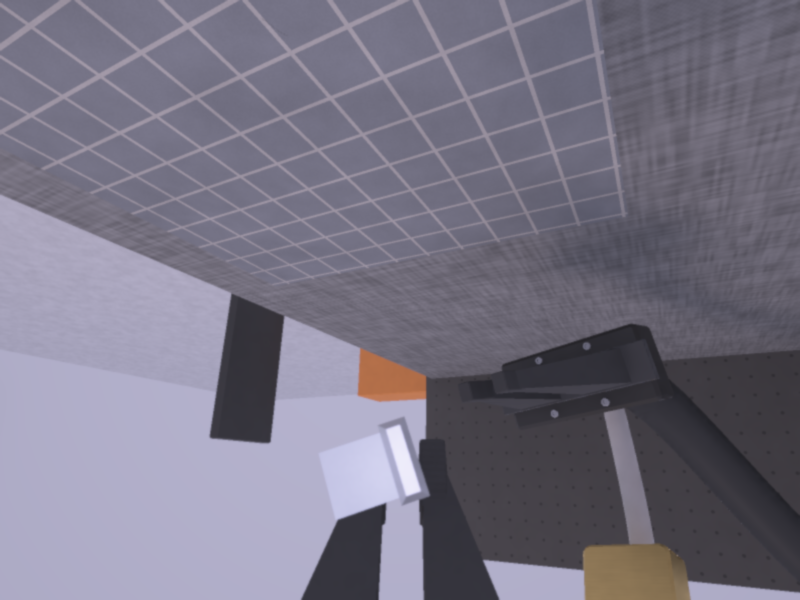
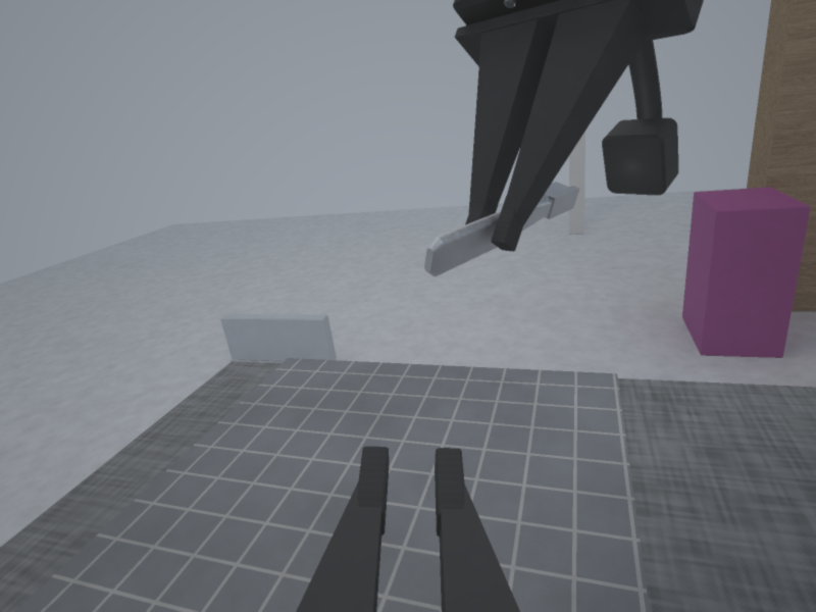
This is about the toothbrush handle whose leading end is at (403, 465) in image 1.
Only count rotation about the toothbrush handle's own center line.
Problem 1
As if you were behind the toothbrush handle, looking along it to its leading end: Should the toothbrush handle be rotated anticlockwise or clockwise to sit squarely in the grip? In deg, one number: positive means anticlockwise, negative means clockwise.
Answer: -19
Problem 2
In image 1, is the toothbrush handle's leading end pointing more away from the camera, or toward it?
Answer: away
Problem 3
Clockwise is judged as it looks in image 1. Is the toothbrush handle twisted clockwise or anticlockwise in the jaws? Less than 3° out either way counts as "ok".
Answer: anticlockwise
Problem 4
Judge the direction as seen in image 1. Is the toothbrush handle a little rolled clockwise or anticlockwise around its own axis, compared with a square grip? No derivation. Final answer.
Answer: anticlockwise
